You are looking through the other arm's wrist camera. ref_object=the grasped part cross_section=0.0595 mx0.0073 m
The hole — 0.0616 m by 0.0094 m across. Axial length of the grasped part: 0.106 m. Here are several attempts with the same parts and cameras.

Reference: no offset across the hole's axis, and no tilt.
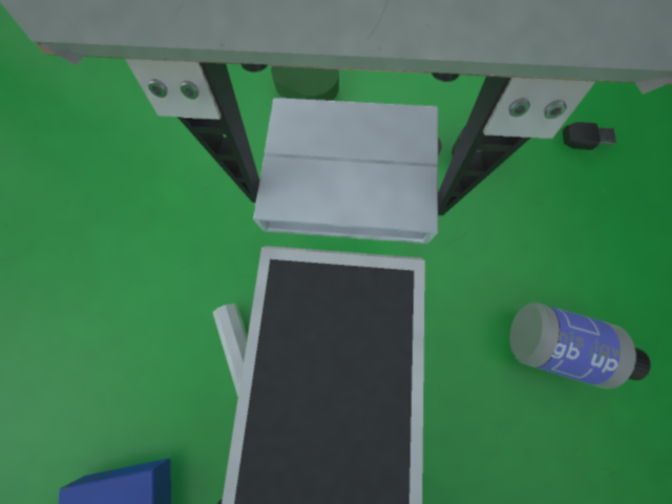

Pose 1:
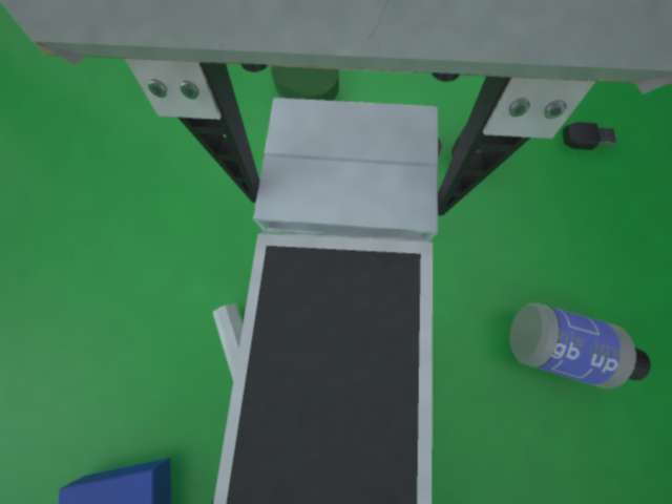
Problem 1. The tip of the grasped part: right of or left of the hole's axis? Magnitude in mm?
Left, 0.3 mm
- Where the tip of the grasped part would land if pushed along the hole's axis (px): [344, 223]
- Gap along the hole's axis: 5.5 mm
